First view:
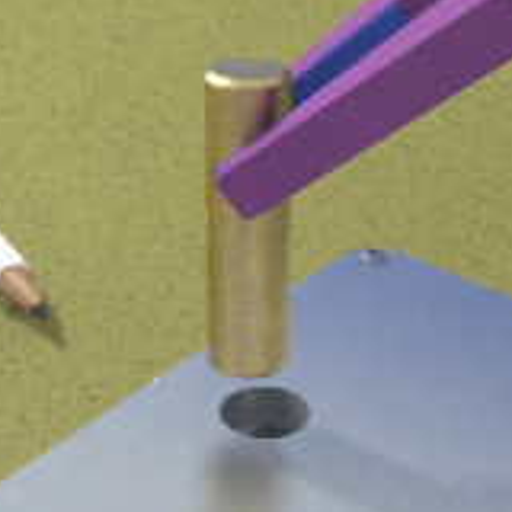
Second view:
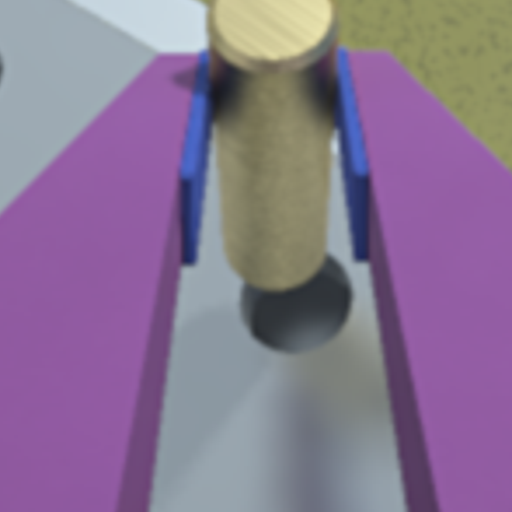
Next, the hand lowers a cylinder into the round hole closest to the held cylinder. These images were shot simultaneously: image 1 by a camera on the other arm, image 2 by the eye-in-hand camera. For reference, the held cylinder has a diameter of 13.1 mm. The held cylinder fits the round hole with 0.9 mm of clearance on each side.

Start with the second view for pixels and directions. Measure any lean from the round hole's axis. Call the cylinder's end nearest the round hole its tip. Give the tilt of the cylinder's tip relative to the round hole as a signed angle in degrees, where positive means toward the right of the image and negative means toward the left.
-9°
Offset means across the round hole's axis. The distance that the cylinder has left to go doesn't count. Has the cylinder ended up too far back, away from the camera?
Yes
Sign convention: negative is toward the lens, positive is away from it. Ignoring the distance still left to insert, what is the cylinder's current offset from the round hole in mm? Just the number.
3.1
